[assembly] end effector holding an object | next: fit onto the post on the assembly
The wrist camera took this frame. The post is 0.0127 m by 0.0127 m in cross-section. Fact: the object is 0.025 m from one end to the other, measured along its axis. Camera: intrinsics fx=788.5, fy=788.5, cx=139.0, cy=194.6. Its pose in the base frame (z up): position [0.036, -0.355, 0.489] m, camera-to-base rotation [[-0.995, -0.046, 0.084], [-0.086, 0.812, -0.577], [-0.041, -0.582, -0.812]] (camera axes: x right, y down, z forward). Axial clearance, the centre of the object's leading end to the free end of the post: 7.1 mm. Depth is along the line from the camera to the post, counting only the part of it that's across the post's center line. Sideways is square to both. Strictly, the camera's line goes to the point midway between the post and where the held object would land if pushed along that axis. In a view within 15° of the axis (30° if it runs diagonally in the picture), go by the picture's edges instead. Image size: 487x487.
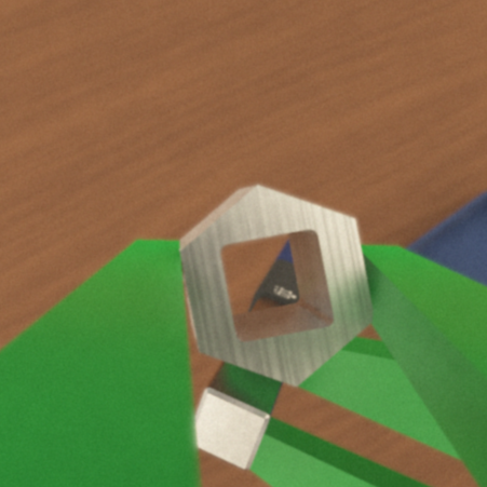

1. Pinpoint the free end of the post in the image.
(226, 431)
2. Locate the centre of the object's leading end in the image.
(254, 270)
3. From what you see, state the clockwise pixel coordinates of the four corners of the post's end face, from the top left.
(207, 393), (264, 419), (244, 469), (189, 443)
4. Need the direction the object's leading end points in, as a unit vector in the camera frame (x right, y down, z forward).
[0.03, 0.02, 1.00]
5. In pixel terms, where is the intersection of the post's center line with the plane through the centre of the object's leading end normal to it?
(217, 450)
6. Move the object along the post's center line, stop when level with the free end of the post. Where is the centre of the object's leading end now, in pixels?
(262, 258)
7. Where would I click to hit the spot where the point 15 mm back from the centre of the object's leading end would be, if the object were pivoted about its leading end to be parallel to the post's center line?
(234, 299)
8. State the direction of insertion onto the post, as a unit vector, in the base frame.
[-0.24, -0.72, -0.65]
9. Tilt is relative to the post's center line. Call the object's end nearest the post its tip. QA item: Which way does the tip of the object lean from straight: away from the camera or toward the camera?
The tip leans 19° away from the camera.
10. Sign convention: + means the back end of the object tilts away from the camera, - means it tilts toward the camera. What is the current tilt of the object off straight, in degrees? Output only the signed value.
-19
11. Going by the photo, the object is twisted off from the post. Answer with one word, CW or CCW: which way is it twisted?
CCW
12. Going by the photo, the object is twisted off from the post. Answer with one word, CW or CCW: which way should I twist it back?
CW
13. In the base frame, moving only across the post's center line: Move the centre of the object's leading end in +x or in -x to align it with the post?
+x
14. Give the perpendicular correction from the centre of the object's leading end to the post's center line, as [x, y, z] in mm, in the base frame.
[4.4, 21.8, -25.6]
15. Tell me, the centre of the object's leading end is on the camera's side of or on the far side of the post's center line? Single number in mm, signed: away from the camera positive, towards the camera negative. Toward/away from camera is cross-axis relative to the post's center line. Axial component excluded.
-32.7
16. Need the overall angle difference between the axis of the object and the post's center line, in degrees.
21
